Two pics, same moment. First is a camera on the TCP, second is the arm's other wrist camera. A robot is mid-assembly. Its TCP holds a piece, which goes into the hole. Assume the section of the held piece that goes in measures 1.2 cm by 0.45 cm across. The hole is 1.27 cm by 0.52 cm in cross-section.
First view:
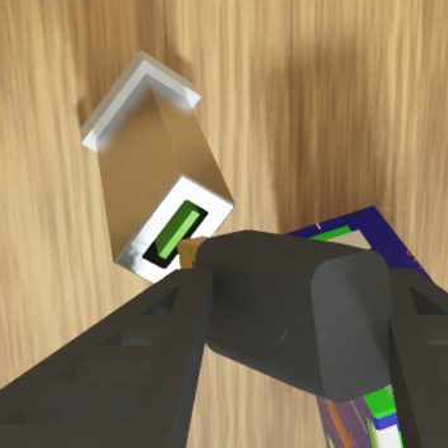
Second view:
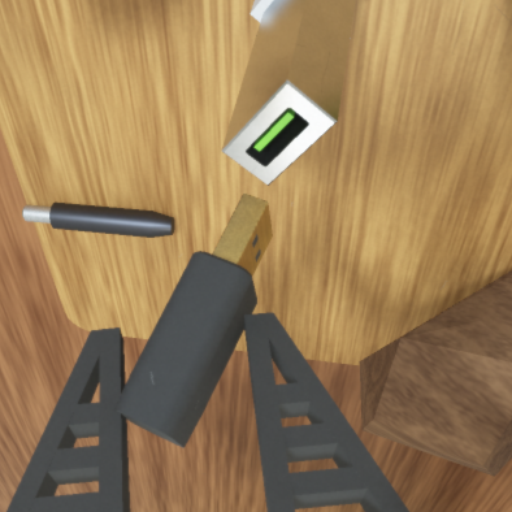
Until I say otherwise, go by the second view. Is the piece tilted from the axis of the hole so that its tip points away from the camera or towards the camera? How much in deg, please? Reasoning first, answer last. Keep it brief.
If it were straight, the piece would be seen about 42° from end-on
It's seen about 67° from end-on
Its back end leans 67 - 42 = 25° away from the camera, so its tip points towards the camera
=> 25 deg towards
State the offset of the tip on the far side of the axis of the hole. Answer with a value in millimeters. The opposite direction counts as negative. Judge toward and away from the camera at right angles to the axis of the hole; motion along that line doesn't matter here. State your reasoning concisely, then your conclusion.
The second view: tip at (259, 214), hole at (276, 138)
The first view: tip at (194, 279), hole at (175, 234)
Let g be the gap along the axis, d the offset away from the second view's camera, and s the offset to the right in the second view
s ≈ 0.0 mm
In the second view it looks 12.3 mm out along the axis: 0.58 g + 0.82 d = 12.3
In the first view it looks 6.9 mm out along the axis: 0.5 g - 0.8 d - 0.32 s = 6.9
Solving: g = 17.7 mm, d = 2.5 mm
=> 2.5
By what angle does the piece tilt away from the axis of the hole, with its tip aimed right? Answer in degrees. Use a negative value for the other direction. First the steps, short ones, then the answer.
Tip at (259, 214)
30 mm back along its center line: (179, 372)
If it were straight, that would be at (226, 355)
The difference has a component of 45.0 px left
At about 6.61 px/mm, that's 45.0 / 6.61 = 6.8 mm
Its back end leans asin(6.8 / 30) = 13° that way, so its tip points right
=> 13
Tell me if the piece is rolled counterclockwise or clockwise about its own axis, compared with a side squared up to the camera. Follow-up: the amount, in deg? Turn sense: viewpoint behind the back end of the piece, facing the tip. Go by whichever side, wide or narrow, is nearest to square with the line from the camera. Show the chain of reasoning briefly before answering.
Across its tip, its midline runs from (247, 210) to (271, 219)
Square to the camera, that would run from (247, 208) to (271, 220)
So it's rolled about 17° counterclockwise
=> 17 deg counterclockwise
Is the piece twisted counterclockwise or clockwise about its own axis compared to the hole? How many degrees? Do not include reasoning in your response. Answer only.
37 deg counterclockwise
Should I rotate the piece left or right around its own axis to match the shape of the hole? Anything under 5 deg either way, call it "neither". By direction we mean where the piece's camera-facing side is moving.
Right
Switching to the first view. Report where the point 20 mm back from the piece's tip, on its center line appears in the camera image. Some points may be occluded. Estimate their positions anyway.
(262, 298)
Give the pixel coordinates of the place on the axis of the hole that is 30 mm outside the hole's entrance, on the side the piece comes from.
(207, 344)
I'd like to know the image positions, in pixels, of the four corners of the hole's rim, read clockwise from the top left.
(185, 197), (210, 212), (165, 271), (140, 257)
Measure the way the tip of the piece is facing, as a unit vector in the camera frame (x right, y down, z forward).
[-0.52, 0.09, 0.85]
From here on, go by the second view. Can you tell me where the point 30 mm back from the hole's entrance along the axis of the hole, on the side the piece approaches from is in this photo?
(249, 255)
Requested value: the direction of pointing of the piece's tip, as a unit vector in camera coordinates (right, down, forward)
[0.44, -0.88, 0.16]
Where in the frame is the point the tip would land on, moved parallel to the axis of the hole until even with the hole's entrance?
(274, 149)
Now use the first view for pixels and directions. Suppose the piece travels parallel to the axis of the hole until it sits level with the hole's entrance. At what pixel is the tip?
(177, 221)
